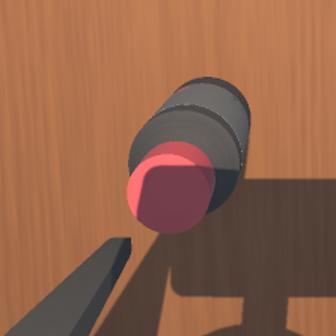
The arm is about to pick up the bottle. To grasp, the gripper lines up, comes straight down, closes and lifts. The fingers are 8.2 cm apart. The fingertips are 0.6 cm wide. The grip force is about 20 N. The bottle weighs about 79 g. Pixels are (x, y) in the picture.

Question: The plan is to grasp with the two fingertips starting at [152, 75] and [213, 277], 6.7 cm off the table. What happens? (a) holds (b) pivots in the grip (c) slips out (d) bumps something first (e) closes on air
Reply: a
